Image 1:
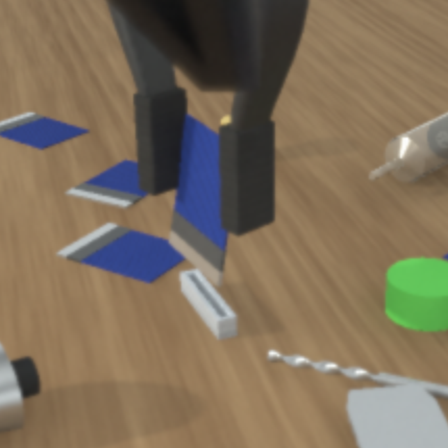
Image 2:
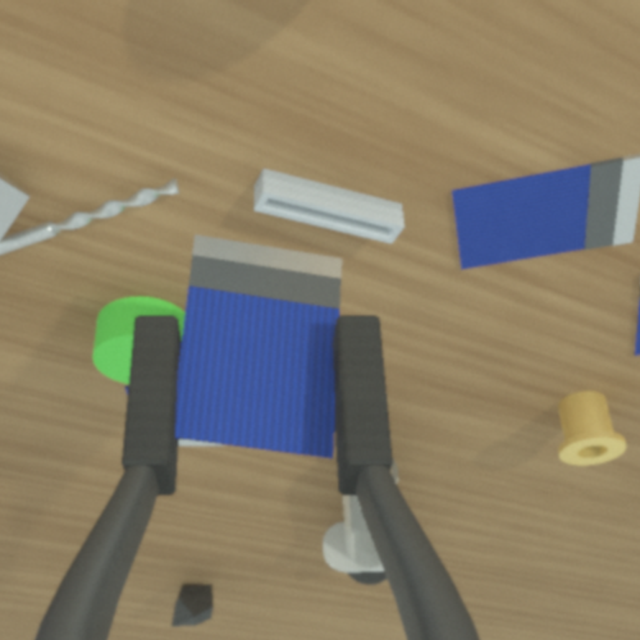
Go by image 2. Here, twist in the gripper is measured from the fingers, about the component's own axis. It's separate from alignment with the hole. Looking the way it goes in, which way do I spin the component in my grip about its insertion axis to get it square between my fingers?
Counterclockwise
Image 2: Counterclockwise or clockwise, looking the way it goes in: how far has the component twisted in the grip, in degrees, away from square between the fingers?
clockwise, 10 degrees
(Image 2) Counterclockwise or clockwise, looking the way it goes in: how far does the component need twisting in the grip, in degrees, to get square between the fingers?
counterclockwise, 10 degrees
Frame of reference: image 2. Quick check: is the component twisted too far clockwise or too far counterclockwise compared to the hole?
counterclockwise
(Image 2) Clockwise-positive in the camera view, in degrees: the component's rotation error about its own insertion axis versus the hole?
-9°
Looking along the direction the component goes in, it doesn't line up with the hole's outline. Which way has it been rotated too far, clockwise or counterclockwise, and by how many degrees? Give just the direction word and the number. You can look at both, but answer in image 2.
counterclockwise 9
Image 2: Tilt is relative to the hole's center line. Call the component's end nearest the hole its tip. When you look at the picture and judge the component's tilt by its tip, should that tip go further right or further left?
The tip should go further left.
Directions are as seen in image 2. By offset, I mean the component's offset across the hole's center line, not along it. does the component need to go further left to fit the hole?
no
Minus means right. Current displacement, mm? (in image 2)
12 mm
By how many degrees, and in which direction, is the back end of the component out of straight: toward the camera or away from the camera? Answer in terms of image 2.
8°, away from the camera
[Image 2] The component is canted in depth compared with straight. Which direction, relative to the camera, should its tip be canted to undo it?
Away from the camera
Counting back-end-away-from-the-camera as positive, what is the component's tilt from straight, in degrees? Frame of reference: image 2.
8 degrees
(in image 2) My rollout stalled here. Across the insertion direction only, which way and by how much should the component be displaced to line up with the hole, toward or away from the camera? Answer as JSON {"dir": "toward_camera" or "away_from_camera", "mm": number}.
{"dir": "away_from_camera", "mm": 15}
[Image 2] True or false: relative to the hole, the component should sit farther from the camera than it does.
True
